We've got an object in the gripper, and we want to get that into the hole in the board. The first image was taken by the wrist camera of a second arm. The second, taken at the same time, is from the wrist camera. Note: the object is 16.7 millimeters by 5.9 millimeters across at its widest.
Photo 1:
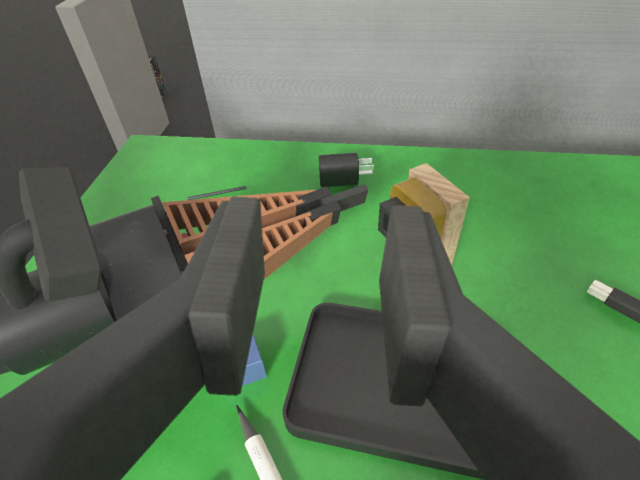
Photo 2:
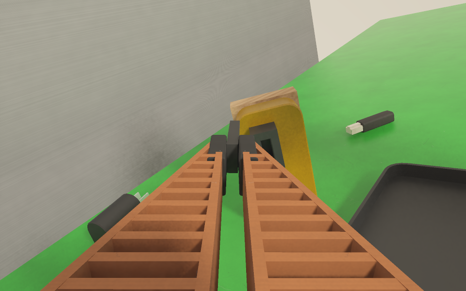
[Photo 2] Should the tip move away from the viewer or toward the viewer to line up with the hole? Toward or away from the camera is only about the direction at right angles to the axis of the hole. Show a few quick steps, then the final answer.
Photo 2: tip at (234, 133), hole at (268, 151)
Photo 1: tip at (365, 193), hole at (385, 223)
Let g be the gap along the axis, d the offset away from photo 2's camera, and s the offset to the right in photo 2
s ≈ -19.3 mm
In photo 2 it looks -16.5 mm out along the axis: 0.42 g + 0.9 d + 0.1 s = -16.5
In photo 1 it looks 5.1 mm out along the axis: 0.89 g + 0.37 d - 0.26 s = 5.1
Solving: g = 8.5 mm, d = -20.1 mm
=> Away

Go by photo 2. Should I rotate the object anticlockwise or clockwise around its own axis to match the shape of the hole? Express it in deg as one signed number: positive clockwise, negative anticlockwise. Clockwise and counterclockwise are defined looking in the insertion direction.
-15

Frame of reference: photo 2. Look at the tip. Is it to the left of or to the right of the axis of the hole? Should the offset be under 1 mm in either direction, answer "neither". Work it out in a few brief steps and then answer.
Tip at (234, 133), hole at (268, 151)
Gap along the axis ≈ 8.2 mm
Pushed straight in, it lands at (234, 128)
Its miss has a component of 29.4 px to the left
Scale that way ≈ 1.52 px/mm
Offset = 29.4 / 1.52 = 19.3 mm
=> Left
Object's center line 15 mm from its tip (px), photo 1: (348, 199)
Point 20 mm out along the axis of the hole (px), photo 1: (363, 232)
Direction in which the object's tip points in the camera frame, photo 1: [0.90, -0.34, 0.28]
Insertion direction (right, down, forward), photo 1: [0.88, -0.36, 0.31]
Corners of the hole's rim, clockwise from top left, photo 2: (260, 141), (270, 139), (275, 162), (266, 164)
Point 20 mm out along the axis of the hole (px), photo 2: (271, 165)
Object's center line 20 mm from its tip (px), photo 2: (233, 145)
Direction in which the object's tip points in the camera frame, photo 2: [0.04, -0.39, 0.92]
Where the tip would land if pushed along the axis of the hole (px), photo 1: (374, 190)
